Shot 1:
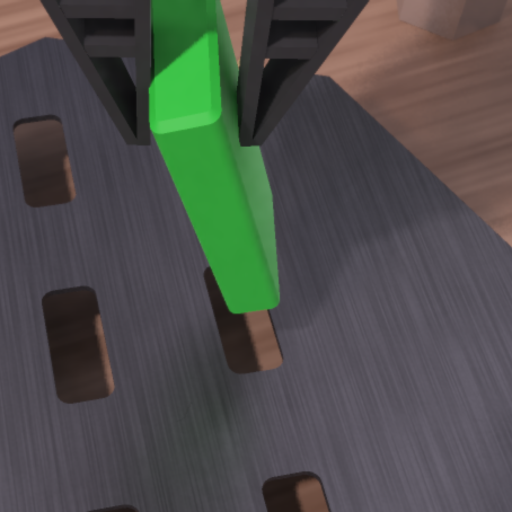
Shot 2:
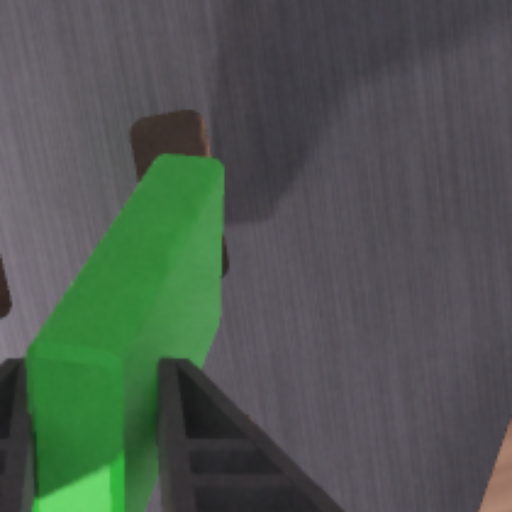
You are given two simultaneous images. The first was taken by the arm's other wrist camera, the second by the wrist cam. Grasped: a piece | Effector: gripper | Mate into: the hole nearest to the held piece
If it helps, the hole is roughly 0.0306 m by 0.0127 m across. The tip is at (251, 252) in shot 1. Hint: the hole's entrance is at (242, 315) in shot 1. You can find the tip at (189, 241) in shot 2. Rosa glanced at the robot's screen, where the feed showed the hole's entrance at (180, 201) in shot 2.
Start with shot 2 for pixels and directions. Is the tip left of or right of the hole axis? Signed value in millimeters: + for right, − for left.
0.1

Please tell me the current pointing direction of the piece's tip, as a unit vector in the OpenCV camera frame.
[0.28, -0.41, 0.87]

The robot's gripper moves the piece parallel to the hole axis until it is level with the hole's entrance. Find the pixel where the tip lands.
(181, 201)

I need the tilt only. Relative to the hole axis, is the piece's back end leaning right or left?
Left

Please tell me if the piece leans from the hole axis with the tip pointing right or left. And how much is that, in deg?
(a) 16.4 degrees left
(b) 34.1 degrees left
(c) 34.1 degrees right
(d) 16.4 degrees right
d

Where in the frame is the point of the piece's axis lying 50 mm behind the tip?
(96, 421)

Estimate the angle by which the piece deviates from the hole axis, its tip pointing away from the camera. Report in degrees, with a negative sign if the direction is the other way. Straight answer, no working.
-3.9

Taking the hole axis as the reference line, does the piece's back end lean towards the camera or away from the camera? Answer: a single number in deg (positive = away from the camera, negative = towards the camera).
3.9

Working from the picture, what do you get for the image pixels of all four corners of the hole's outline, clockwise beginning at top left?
(126, 120), (202, 106), (231, 278), (158, 291)

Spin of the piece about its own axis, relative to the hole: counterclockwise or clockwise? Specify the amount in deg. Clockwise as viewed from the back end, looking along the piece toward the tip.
Clockwise, 11.0 degrees

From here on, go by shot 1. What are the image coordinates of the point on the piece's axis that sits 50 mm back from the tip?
(194, 85)

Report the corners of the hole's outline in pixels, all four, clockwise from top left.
(200, 266), (253, 258), (286, 366), (230, 376)

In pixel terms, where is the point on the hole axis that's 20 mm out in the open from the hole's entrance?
(249, 259)

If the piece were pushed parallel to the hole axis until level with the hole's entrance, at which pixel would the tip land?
(243, 315)
